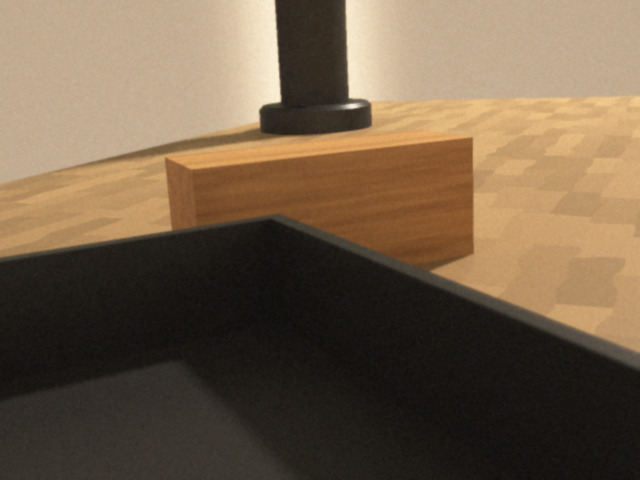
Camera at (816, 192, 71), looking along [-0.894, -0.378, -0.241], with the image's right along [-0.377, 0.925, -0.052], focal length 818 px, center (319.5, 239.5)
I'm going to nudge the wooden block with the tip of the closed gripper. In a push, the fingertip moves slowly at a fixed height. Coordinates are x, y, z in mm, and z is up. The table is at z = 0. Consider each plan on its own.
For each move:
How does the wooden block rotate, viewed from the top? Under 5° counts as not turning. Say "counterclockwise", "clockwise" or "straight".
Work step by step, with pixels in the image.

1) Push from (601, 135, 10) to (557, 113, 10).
Center of mass: (324, 207)
Path: (434, 256) to (402, 219)
Looking along the push, its line passes 27 mm right of the center of mass.
Pushing on the right turns it counterclockwise.
Answer: counterclockwise

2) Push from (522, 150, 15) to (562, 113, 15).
Center of mass: (324, 207)
Path: (531, 188) to (398, 208)
Looking along the push, its line passes 1 mm right of the center of mass.
That leaves almost no lever to turn it.
Answer: straight
